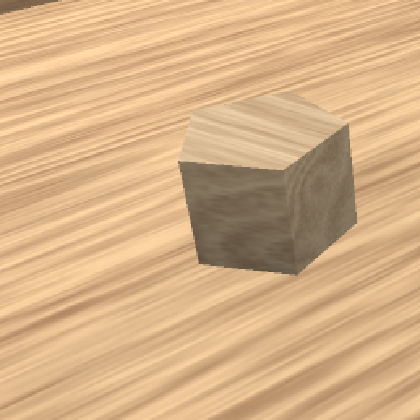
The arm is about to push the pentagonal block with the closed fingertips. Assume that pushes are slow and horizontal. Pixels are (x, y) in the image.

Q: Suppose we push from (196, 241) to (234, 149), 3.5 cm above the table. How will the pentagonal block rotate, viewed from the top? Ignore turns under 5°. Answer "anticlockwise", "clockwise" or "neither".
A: clockwise
